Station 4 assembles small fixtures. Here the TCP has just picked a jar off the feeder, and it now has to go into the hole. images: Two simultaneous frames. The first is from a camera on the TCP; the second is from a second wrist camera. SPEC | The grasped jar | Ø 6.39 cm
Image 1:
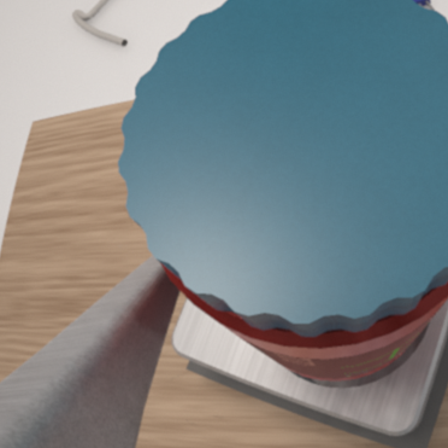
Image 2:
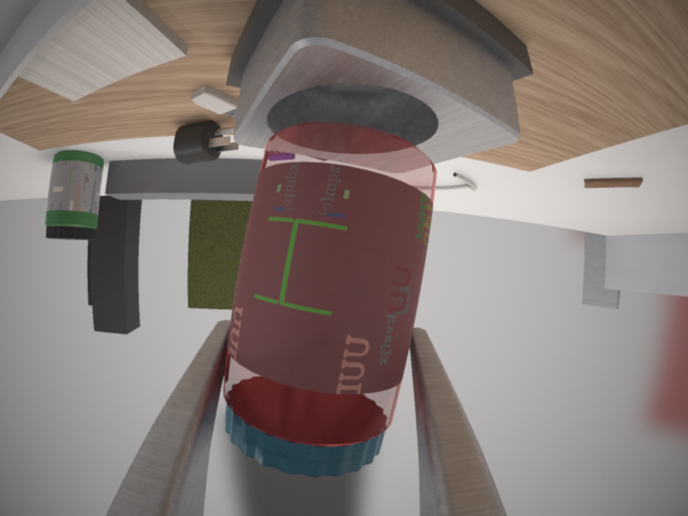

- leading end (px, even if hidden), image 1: (334, 285)
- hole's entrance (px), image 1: (342, 297)
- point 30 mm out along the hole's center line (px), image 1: (325, 273)
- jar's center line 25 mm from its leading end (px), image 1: (331, 265)
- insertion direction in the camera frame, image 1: [0.19, 0.39, 0.90]
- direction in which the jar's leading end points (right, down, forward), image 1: [0.04, 0.37, 0.93]
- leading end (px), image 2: (351, 160)
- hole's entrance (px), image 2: (352, 127)
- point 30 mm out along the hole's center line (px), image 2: (350, 202)
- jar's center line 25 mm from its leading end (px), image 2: (339, 224)
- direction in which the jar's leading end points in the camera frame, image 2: [0.18, -0.98, 0.05]
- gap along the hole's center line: 13.6 mm
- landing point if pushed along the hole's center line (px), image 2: (352, 127)
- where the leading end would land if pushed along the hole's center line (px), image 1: (341, 295)
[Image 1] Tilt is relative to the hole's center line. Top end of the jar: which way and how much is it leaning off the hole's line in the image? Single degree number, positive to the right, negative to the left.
9°
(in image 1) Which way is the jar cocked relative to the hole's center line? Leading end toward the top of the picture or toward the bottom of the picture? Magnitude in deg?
2 degrees up
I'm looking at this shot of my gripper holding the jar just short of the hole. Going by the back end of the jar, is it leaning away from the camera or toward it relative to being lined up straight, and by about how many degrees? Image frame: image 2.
Toward the camera, 3°
